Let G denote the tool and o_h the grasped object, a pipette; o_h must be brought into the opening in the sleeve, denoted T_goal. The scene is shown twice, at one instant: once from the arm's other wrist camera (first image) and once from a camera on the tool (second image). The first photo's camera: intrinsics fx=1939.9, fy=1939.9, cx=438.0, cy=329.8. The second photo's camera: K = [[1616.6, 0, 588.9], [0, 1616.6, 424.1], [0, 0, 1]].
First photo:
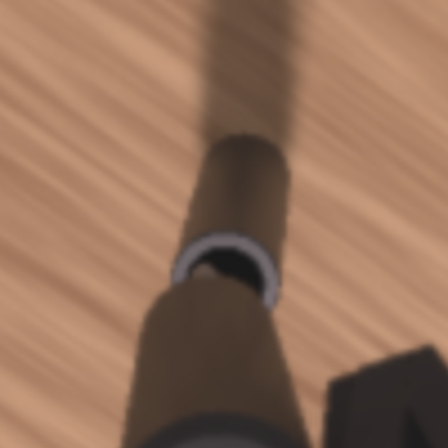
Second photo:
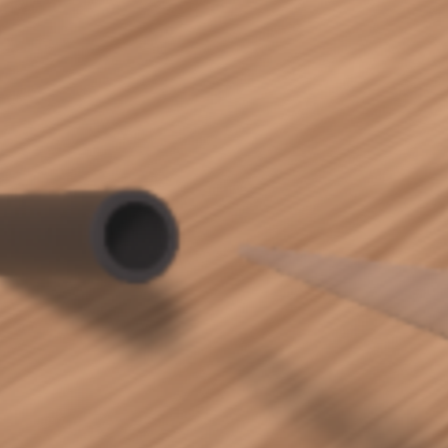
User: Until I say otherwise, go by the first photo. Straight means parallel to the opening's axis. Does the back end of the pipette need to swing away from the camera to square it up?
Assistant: Yes

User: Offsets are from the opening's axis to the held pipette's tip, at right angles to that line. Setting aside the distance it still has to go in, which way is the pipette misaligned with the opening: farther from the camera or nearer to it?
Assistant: Nearer

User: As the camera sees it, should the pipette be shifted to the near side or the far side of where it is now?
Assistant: the far side

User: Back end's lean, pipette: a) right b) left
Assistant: a

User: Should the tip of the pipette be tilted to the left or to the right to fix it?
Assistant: The tip should be tilted to the right.

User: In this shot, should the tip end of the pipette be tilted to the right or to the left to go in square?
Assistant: It should be tilted to the right.

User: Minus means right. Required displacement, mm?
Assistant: -2.4 mm

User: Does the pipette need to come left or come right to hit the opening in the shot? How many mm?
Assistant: Right, 2.4 mm
